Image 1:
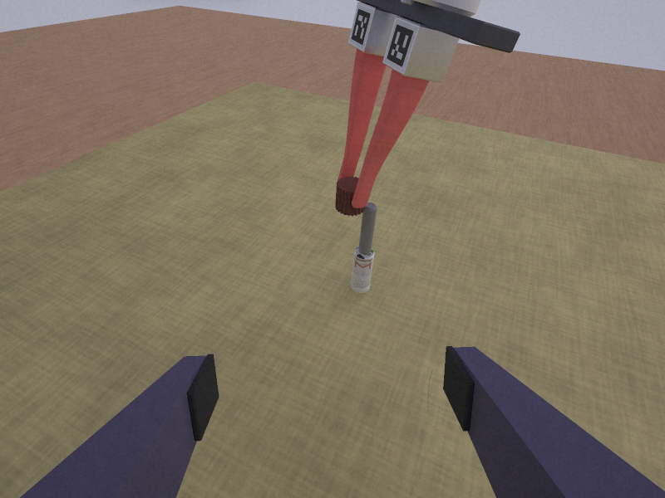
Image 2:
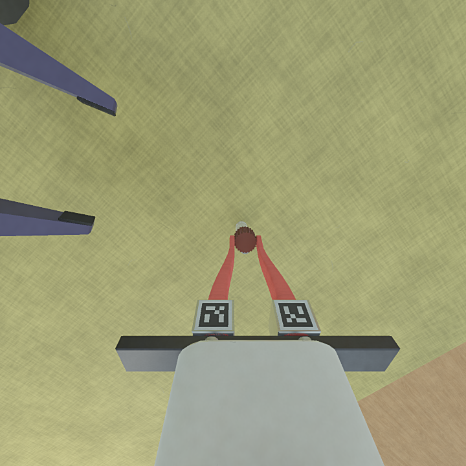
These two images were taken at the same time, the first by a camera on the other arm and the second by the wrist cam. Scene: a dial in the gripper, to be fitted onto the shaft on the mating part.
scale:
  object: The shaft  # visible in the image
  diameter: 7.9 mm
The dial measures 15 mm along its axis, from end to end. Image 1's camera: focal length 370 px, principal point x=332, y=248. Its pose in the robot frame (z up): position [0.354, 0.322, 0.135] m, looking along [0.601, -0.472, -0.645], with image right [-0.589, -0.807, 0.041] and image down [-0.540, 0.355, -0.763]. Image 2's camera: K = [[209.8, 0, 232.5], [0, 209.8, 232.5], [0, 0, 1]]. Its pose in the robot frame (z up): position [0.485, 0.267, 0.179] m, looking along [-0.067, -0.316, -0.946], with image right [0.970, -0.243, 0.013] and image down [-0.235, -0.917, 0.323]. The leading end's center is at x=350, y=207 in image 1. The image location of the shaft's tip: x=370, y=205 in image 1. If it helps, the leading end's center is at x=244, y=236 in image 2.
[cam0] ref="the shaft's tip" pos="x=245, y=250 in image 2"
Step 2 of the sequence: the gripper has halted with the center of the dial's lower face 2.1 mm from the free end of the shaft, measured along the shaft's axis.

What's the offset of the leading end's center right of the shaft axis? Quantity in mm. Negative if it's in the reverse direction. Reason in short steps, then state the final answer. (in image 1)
Leading end at x=350, y=207, shaft at x=370, y=205
Gap along the axis ≈ 2.1 mm
Pushed straight on, it lands at x=349, y=210
Its miss has a component of 19.9 px left
Scale that way ≈ 1.79 px/mm
Offset = 19.9 / 1.79 = 11.1 mm
Final answer: -11.1
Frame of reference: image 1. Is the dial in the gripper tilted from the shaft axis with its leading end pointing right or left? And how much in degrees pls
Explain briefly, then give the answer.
Leading end at x=350, y=207
10 mm back along its center line: x=351, y=191
If it were straight, that would be at x=351, y=191
The difference has a component of 0.1 px right
At about 1.88 px/mm, that's 0.1 / 1.88 = 0.1 mm
Its rear end leans asin(0.1 / 10) = 1° that way, so its leading end points left
Final answer: Left, 1 degree
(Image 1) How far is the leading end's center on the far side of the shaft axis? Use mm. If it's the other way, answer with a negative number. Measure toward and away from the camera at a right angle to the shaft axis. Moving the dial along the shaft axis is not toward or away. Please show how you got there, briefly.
Image 1: leading end at x=350, y=207, shaft at x=370, y=205
Image 2: leading end at x=244, y=236, shaft at x=245, y=250
Let g be the gap along the axis, d the offset away from image 1's camera, and s the offset to the right in image 1
s ≈ -11.1 mm
In image 1 it looks -2.4 mm out along the axis: 0.84 g + 0.54 d + 0.02 s = -2.4
In image 2 it looks 1.3 mm across the axis (right is positive): 0.78 d - 0.63 s = 1.3
Solving: g = 2.1 mm, d = -7.3 mm
Final answer: -7.3
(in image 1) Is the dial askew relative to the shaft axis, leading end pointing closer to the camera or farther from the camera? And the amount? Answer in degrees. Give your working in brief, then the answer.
If it were straight, the dial would be seen about 56° from end-on
It's seen about 56° from end-on
Its rear end leans 56 - 56 = 0°
Final answer: 0 degrees
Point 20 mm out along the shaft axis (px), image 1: x=374, y=173
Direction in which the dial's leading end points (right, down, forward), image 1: [-0.05, 0.75, 0.65]
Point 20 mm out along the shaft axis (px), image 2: x=247, y=261
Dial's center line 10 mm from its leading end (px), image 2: x=245, y=240
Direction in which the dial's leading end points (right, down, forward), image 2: [0.00, -0.32, 0.95]
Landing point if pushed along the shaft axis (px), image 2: x=244, y=235
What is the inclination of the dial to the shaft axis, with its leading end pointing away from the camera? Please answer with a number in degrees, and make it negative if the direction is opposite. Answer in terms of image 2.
0
